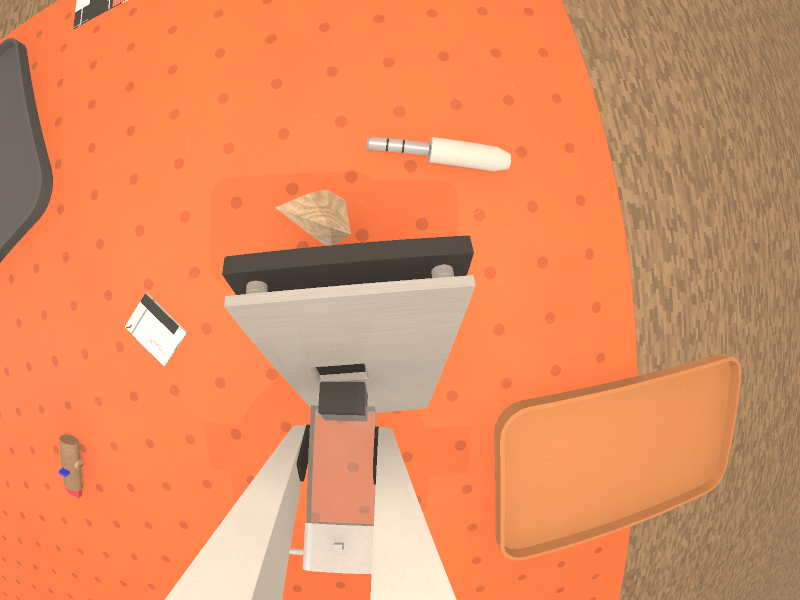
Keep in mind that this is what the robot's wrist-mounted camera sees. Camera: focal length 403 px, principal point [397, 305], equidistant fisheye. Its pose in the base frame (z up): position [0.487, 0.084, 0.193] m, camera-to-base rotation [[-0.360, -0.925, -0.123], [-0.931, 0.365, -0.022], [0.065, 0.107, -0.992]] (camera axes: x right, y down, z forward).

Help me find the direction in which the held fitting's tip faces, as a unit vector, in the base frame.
[0.78, -0.33, -0.54]
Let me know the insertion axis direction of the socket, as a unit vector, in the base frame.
[0.81, -0.24, -0.54]
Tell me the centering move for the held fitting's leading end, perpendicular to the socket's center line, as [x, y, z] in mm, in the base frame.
[4.5, -1.1, 7.2]
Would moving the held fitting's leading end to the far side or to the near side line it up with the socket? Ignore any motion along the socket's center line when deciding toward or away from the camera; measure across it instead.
near side
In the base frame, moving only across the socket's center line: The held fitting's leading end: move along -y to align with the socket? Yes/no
yes
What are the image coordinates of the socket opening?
[340, 373]
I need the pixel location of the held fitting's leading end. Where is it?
[344, 387]
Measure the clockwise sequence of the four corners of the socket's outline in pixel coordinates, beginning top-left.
[311, 368], [364, 364], [367, 378], [320, 382]
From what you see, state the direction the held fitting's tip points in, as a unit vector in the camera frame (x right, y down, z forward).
[0.00, -0.90, 0.44]
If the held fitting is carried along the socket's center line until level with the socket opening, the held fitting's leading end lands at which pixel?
[344, 380]
